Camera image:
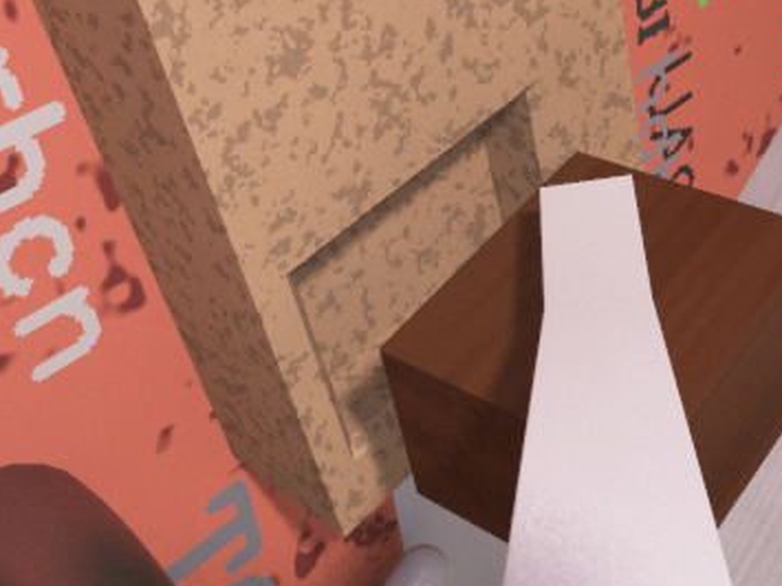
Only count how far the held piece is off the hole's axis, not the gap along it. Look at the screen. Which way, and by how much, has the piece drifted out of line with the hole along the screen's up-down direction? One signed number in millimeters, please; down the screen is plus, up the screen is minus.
+3.6 mm
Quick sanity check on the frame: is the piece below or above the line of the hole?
Below
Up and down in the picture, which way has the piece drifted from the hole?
Down
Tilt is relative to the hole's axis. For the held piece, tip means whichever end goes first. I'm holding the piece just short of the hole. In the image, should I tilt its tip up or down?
Up
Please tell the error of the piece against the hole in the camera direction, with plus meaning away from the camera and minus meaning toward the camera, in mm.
-3.2 mm
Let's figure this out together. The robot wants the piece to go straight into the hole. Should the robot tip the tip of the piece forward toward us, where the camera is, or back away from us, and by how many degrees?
Back away from us, 5.8 degrees.
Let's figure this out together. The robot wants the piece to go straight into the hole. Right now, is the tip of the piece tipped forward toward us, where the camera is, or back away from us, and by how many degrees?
Forward toward us, 5.8 degrees.
